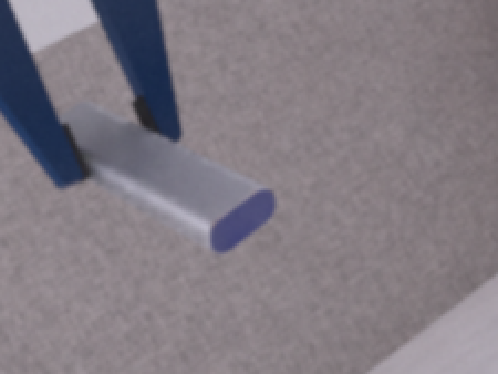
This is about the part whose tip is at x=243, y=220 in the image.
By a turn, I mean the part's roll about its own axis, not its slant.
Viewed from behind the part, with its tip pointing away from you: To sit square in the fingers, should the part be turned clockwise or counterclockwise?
Counterclockwise
